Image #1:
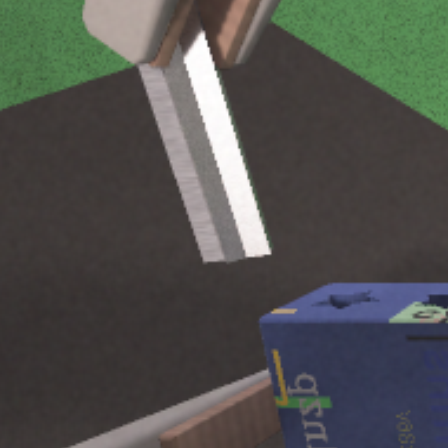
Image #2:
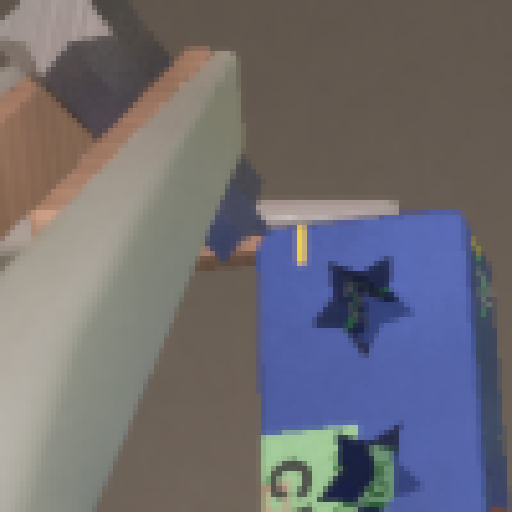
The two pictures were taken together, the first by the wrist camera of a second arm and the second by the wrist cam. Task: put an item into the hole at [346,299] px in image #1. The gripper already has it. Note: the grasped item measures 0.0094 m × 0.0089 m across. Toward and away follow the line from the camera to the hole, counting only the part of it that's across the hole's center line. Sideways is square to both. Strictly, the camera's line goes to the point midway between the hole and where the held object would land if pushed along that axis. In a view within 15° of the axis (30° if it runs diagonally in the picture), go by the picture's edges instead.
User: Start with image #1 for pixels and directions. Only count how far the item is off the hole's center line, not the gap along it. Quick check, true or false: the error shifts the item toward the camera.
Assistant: True
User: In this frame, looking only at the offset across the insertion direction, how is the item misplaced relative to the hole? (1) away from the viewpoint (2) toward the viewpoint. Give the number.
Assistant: 2
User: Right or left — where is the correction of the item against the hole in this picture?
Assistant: Right
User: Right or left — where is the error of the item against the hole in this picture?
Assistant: Left
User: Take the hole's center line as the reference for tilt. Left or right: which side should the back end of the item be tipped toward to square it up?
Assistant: Right
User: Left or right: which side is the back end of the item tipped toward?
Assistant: Left
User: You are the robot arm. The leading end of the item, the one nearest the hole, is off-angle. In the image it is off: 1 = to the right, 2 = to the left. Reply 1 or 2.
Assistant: 1
